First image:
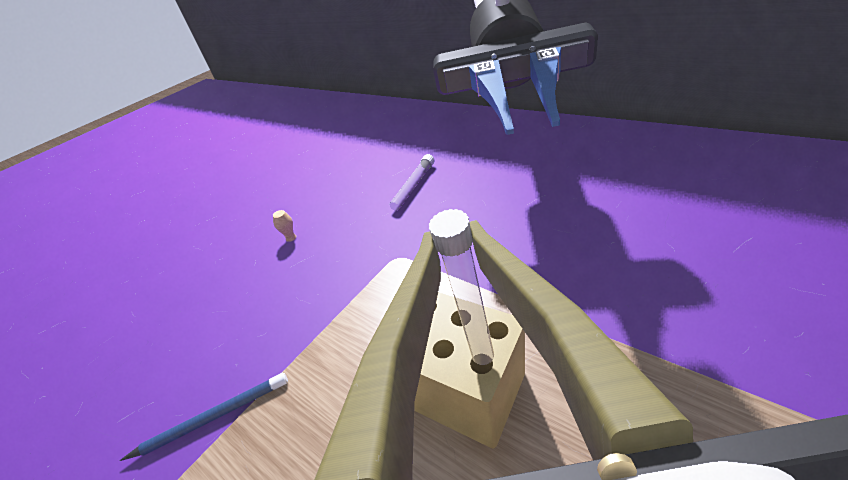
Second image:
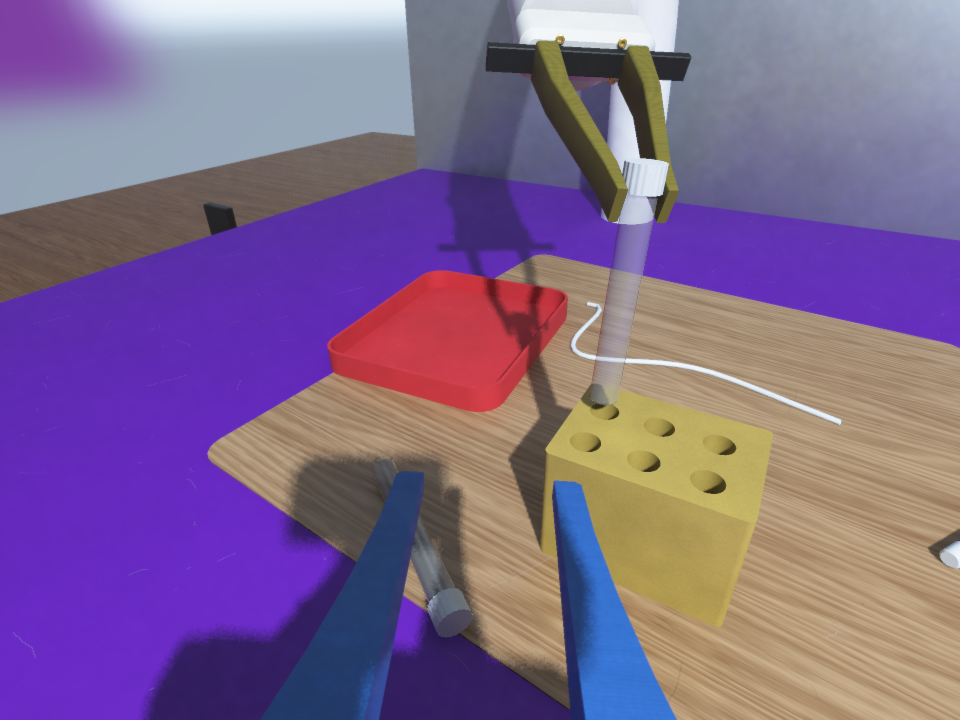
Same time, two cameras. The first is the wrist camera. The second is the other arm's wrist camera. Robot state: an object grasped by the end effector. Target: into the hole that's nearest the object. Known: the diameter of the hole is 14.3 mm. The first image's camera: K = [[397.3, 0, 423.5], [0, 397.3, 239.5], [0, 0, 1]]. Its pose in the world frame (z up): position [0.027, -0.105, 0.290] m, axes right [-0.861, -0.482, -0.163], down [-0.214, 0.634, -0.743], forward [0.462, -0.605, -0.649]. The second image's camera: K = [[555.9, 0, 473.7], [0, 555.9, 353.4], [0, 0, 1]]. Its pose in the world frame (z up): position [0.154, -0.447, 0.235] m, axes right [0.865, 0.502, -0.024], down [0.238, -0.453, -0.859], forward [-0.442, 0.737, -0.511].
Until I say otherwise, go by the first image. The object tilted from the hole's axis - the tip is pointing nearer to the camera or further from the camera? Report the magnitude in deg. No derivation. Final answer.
further, 3.0 degrees

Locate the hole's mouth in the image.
[481, 363]

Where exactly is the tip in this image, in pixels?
[483, 355]

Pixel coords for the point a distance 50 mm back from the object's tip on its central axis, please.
[470, 307]

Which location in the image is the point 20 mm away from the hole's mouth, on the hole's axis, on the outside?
[479, 345]

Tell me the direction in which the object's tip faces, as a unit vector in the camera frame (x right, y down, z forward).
[0.23, 0.70, 0.68]

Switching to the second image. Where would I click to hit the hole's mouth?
[604, 411]

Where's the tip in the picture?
[603, 398]

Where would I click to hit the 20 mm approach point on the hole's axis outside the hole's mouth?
[608, 377]

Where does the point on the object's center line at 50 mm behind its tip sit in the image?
[620, 304]

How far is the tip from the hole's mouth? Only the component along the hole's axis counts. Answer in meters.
0.0081 m

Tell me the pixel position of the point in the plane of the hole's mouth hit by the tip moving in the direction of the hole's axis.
[601, 412]

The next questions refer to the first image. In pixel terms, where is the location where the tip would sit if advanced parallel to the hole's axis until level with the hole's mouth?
[483, 362]

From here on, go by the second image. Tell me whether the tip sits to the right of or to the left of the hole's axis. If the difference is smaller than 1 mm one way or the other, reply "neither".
left

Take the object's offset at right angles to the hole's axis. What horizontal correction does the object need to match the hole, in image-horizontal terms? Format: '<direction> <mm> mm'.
right 1.3 mm

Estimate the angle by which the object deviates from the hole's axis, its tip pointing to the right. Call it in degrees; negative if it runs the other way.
-3.1

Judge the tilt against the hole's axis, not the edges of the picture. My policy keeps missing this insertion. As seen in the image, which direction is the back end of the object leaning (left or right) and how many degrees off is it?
Right, 3.1 degrees
